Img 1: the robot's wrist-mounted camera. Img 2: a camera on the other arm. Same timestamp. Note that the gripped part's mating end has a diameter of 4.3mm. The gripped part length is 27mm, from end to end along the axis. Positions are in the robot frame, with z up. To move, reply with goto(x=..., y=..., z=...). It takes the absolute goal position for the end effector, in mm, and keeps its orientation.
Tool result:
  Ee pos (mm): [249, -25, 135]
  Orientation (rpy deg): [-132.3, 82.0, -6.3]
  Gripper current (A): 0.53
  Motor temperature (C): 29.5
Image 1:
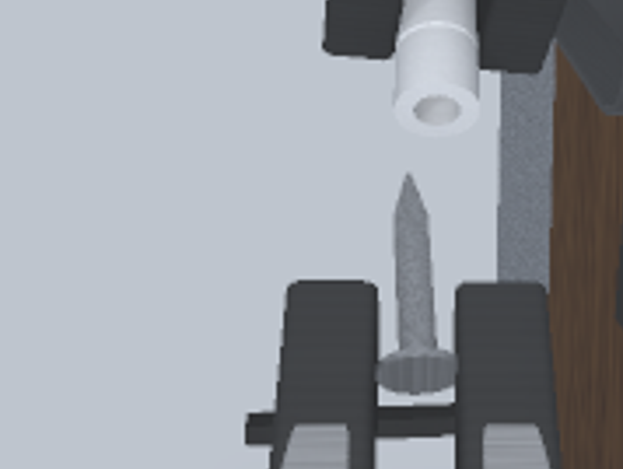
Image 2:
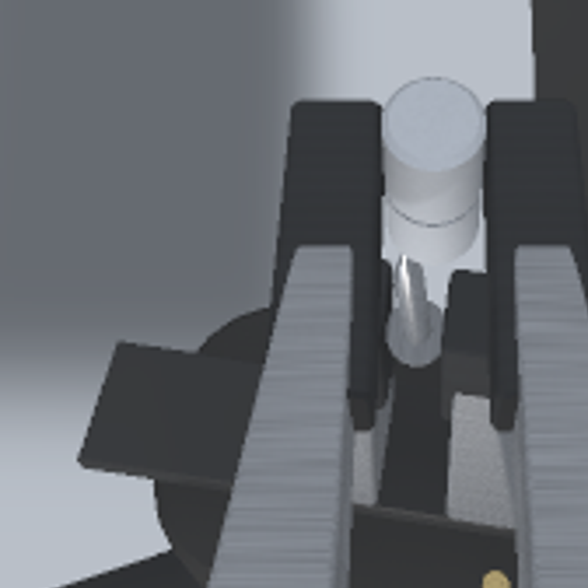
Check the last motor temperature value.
29.5 C
